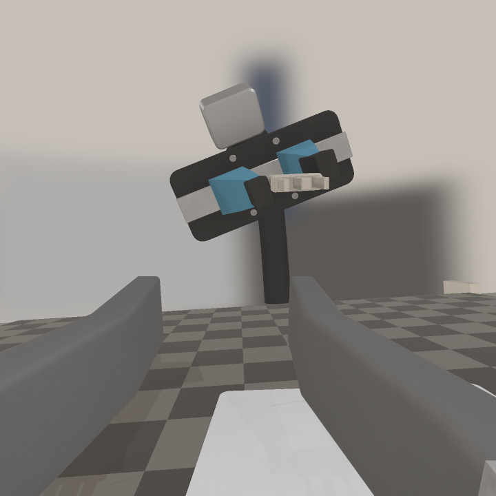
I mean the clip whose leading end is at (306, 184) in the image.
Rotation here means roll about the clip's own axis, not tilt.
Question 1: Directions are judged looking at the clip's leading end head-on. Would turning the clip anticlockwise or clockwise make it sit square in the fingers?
Anticlockwise

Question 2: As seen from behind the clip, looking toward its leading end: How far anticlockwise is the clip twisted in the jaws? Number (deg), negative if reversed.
18

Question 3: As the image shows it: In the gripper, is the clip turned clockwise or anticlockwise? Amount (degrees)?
Clockwise, 18°

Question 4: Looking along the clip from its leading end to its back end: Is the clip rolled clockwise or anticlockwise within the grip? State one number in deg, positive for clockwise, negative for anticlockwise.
18
